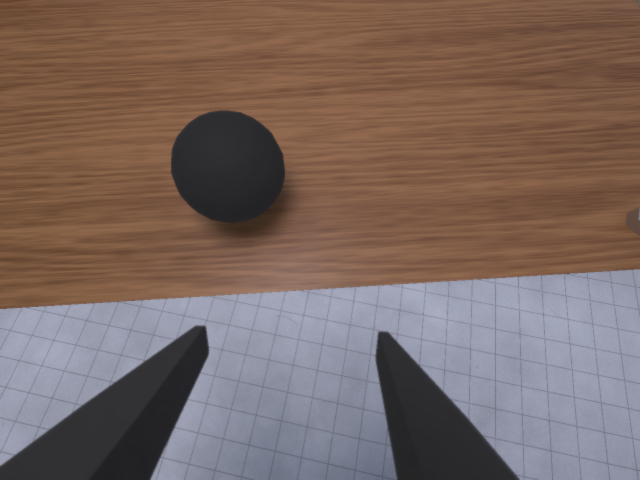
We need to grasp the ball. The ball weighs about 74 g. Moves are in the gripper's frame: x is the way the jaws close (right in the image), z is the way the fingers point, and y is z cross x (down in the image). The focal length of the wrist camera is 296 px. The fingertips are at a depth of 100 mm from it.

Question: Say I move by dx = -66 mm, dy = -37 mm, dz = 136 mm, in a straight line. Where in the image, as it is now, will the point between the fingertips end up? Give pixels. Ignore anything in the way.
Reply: (221, 171)

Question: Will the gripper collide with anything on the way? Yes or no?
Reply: Yes

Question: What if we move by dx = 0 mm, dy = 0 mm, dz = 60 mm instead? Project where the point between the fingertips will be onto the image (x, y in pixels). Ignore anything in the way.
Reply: (304, 265)

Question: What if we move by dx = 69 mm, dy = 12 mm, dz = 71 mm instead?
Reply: (427, 280)

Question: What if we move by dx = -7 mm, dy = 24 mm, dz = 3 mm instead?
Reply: (274, 386)
